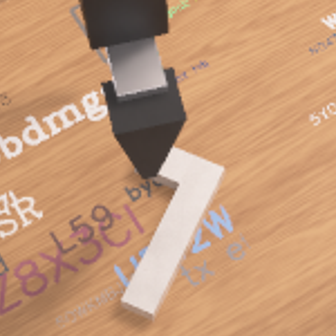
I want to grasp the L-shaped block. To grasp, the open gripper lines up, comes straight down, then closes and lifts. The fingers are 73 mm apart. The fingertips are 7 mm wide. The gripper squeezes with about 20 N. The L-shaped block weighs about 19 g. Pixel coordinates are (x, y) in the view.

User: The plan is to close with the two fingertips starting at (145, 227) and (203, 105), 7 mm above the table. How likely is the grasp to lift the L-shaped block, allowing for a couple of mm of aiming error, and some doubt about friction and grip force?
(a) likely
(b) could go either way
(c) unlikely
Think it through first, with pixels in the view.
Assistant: Way in: clear.
The fingers overlap it by 4 mm from their tips.
Width at the pads: 16 mm
Once gripped, the pads press on it head-on.
Weight: about 19 g
Center of mass: (171, 218), 28 mm horizontally from the middle of where it's gripped
The pads can hold that.
Answer: a
